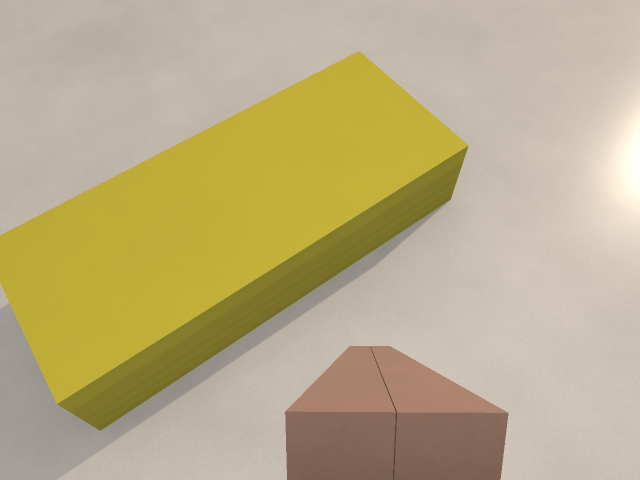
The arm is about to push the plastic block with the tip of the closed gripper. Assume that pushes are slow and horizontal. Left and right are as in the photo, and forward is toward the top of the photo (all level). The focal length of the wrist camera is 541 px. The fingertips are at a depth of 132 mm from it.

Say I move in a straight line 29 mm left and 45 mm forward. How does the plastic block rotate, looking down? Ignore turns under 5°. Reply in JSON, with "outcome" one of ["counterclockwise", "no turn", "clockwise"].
{"outcome": "no turn"}

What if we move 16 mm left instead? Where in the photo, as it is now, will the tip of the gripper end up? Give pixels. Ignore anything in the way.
(302, 371)

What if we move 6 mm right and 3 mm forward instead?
(390, 360)

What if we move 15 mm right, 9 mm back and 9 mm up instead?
(439, 399)
